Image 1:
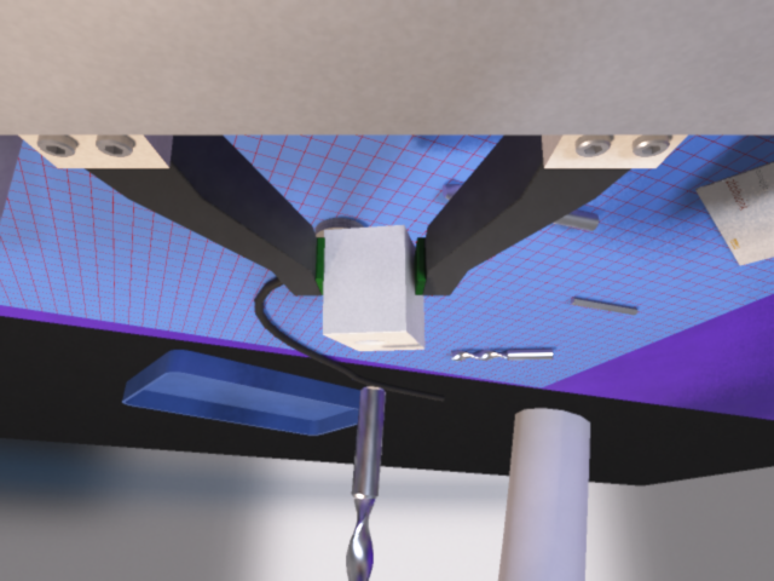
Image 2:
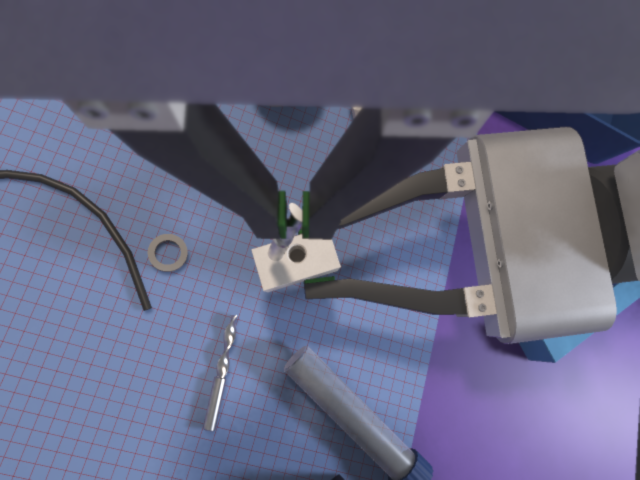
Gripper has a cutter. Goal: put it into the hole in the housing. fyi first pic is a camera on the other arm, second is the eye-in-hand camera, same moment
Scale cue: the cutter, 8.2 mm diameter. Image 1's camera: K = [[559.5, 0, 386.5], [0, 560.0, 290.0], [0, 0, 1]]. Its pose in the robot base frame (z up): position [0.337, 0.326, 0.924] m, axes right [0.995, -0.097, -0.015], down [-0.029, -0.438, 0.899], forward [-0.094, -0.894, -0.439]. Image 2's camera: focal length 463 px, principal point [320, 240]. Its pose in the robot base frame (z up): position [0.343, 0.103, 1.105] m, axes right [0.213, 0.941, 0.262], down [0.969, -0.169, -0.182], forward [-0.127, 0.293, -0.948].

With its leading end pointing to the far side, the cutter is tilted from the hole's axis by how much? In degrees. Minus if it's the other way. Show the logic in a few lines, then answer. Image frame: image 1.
If it were straight, the cutter would be seen about 88° from end-on
It's seen about 78° from end-on
Its rear end leans 88 - 78 = 10° to the near side, so its leading end points to the far side
So: 10
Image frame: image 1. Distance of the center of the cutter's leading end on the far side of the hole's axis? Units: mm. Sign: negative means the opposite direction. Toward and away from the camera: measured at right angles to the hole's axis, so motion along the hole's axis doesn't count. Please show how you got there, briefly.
Leading end at [373, 389], hole at [371, 342]
Gap along the axis ≈ 13.8 mm
Pushed straight in, it lands at [373, 346]
Its miss has a component of 4.1 px to the far side
Scale that way ≈ 0.37 px/mm
Offset = 4.1 / 0.37 = 11.1 mm
So: 11.1
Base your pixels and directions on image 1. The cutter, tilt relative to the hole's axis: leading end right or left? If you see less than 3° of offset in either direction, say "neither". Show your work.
Leading end at [373, 389]
50 mm back along its center line: [359, 559]
If it were straight, that would be at [373, 555]
The difference has a component of 13.7 px left
At about 3.36 px/mm, that's 13.7 / 3.36 = 4.1 mm
Its rear end leans asin(4.1 / 50) = 5° that way, so its leading end points right
So: Right
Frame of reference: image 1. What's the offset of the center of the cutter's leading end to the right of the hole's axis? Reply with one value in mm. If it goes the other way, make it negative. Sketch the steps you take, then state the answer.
Leading end at [373, 389], hole at [371, 342]
Gap along the axis ≈ 13.8 mm
Pushed straight in, it lands at [373, 346]
Its miss has a component of 1.4 px right
Scale that way ≈ 3.13 px/mm
Offset = 1.4 / 3.13 = 0.4 mm
So: 0.4
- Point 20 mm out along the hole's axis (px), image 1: [371, 408]
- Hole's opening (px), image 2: [297, 253]
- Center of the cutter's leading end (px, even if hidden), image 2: [275, 253]
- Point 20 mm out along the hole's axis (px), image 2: [296, 249]
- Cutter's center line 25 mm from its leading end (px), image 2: [281, 242]
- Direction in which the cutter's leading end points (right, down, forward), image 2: [-0.20, 0.23, 0.95]
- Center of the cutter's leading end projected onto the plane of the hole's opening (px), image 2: [277, 256]
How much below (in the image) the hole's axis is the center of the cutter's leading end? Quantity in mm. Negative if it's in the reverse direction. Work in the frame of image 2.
1.4
